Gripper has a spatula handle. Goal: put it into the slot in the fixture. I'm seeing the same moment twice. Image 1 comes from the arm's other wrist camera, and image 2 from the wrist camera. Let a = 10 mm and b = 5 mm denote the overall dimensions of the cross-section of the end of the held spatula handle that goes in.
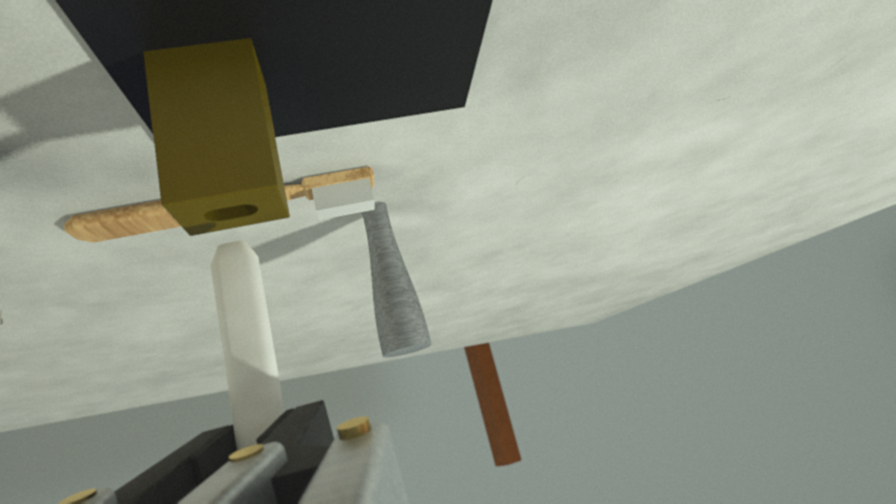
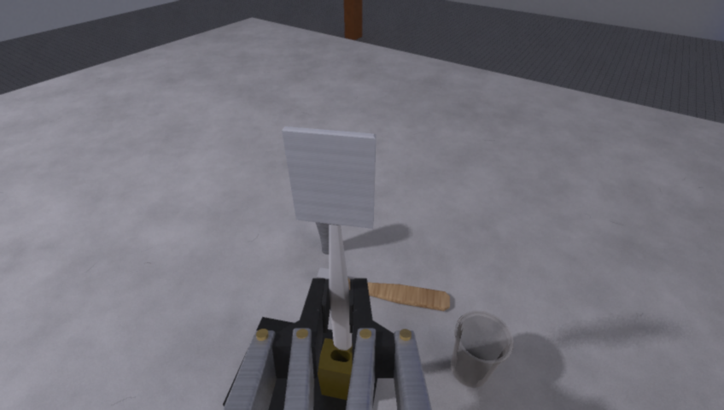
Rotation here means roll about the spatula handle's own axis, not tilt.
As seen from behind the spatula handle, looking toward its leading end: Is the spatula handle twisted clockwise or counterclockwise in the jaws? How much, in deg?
9 deg clockwise
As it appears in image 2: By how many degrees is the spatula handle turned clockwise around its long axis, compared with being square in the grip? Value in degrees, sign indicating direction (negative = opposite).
9
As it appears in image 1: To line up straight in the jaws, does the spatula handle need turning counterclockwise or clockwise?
Counterclockwise
